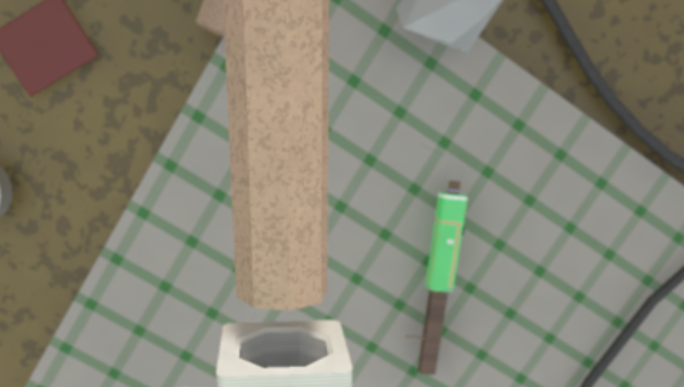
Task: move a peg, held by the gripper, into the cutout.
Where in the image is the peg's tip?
(282, 293)
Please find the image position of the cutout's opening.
(283, 345)
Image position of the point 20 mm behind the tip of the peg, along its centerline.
(280, 166)
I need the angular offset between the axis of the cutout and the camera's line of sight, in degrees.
65.2 degrees
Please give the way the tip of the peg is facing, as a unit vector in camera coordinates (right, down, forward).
[-0.01, 0.94, 0.35]
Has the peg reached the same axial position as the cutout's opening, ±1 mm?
no
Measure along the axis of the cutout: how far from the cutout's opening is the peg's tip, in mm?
8.3 mm
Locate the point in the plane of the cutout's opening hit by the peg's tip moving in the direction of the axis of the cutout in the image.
(283, 341)
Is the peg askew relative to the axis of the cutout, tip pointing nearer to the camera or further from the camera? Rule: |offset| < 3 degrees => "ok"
ok
